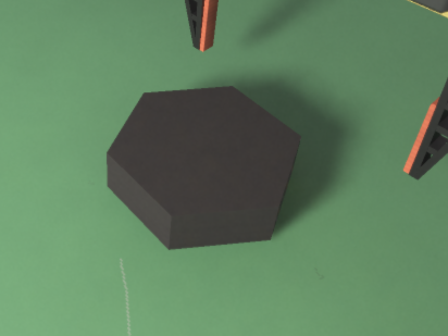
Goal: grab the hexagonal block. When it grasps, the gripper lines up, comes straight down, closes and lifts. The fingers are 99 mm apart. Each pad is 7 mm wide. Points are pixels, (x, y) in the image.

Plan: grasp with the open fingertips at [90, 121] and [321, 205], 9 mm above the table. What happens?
It's held firmly, and lifts cleanly.
